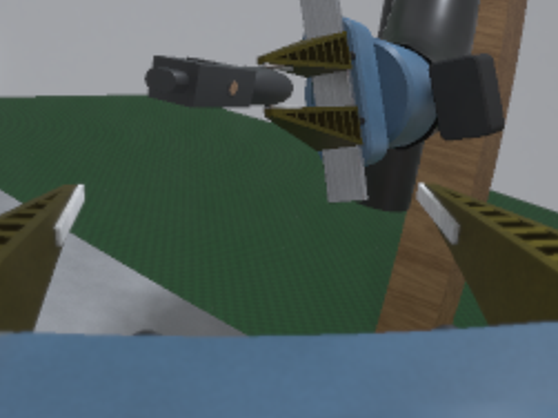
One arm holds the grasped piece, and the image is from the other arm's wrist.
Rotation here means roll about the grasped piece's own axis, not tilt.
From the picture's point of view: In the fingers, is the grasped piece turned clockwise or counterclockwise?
clockwise

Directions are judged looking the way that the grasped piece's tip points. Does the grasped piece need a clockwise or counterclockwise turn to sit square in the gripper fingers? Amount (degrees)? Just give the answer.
21° clockwise
